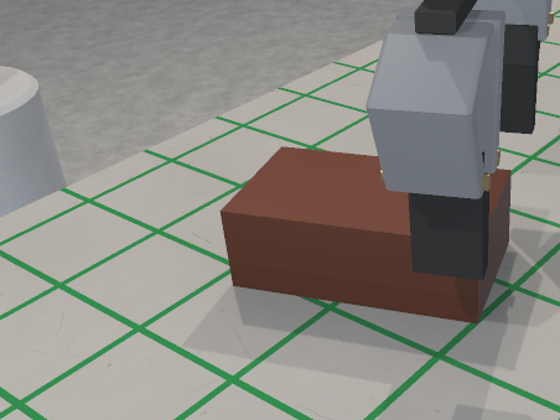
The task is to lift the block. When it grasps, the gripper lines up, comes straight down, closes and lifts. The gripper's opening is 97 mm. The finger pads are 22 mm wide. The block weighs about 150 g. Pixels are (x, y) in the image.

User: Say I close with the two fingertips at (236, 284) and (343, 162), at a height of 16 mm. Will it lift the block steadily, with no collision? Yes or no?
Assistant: Yes
